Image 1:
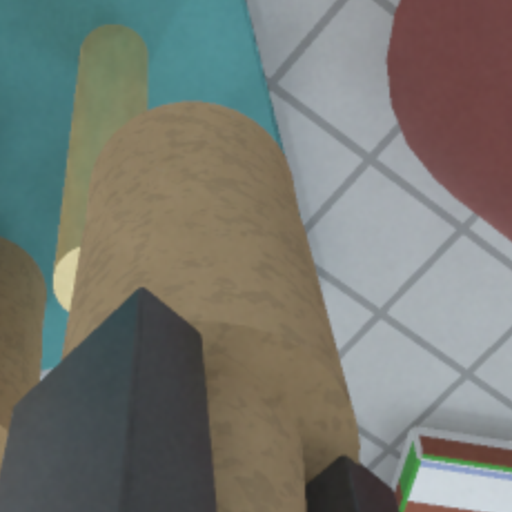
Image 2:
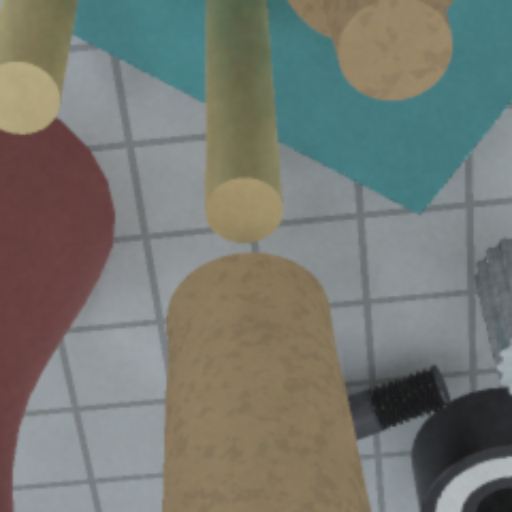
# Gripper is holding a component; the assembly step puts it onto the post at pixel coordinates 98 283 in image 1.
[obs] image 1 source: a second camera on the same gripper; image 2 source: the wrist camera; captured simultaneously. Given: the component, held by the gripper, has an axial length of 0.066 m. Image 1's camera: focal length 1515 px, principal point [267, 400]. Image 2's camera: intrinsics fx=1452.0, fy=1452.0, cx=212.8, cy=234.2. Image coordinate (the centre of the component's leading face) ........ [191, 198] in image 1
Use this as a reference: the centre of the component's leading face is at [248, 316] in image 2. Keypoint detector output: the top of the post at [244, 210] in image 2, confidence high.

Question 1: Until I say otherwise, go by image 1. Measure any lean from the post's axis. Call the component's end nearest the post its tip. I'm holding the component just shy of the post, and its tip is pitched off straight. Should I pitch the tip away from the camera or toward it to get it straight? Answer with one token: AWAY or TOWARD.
TOWARD
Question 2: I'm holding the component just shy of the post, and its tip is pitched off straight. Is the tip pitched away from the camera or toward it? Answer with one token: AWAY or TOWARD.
AWAY
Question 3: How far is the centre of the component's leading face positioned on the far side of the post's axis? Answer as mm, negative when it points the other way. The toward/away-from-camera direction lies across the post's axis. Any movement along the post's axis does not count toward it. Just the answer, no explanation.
-10.4
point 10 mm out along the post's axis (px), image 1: [94, 339]
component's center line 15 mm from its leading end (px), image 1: [195, 271]
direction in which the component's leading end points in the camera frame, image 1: [-0.06, -0.52, 0.85]
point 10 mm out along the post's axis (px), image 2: [246, 262]
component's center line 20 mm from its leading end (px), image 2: [259, 436]
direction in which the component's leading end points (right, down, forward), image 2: [-0.04, -0.59, 0.81]
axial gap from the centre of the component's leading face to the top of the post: 1.7 mm
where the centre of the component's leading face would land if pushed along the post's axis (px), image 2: [247, 307]
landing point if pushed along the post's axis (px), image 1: [191, 189]
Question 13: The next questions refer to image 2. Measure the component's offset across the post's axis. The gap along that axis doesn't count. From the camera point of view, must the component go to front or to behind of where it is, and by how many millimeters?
To front, 13.5 mm
